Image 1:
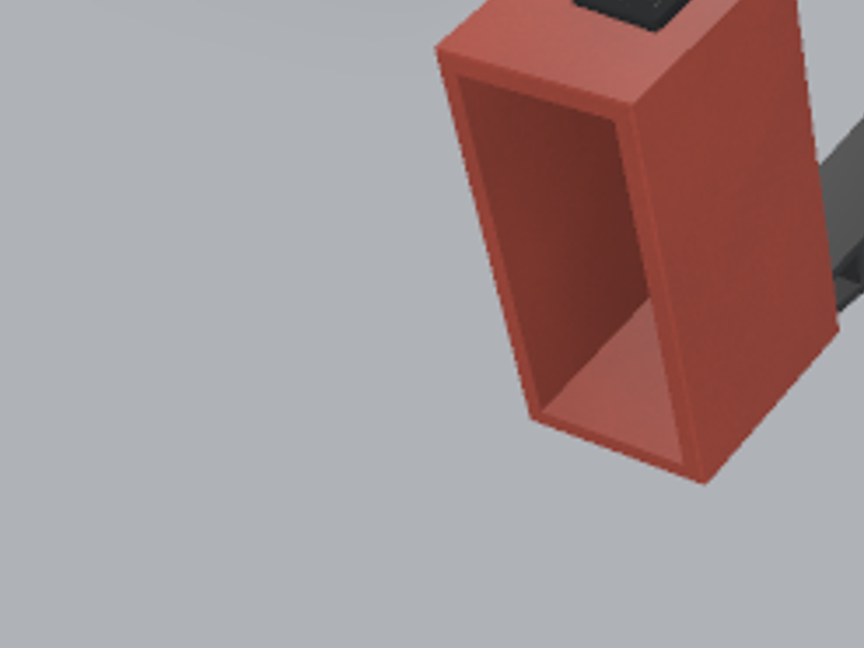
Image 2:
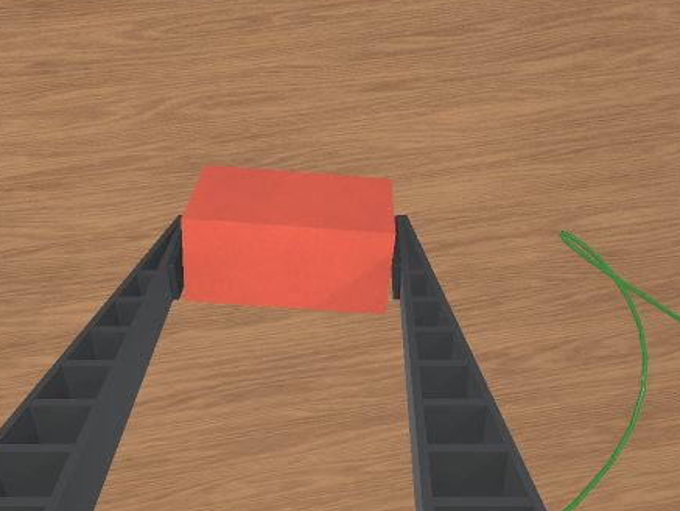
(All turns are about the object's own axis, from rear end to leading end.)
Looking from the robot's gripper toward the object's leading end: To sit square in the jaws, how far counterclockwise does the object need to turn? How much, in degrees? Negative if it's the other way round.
4.9
